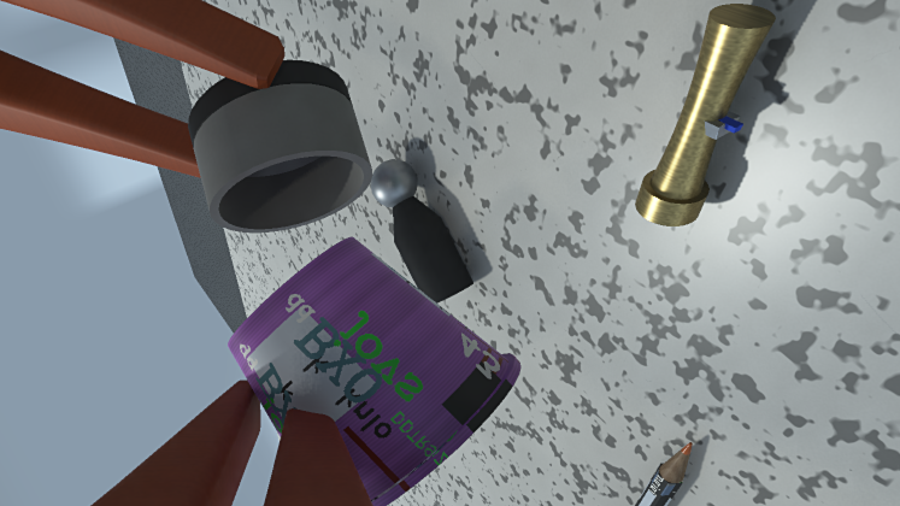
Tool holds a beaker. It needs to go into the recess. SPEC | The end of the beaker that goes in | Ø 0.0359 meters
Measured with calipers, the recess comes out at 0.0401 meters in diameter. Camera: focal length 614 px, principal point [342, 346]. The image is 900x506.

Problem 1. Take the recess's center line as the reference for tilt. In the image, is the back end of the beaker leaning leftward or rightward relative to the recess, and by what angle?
Rightward, 25°
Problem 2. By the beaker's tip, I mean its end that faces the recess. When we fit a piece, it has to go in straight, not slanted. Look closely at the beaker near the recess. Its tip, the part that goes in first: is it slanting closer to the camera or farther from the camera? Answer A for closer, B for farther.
A
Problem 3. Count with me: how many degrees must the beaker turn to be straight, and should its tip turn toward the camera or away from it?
8 degrees, away from the camera.
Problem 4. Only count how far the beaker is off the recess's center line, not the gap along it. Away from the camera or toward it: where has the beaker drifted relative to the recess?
Toward it
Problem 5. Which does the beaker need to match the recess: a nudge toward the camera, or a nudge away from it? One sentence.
It needs a nudge away from the camera.
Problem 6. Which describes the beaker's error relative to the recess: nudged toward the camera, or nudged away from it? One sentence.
It's nudged toward the camera.
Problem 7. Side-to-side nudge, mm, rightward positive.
6.4 mm
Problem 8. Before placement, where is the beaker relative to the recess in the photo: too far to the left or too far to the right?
It's too far to the left.
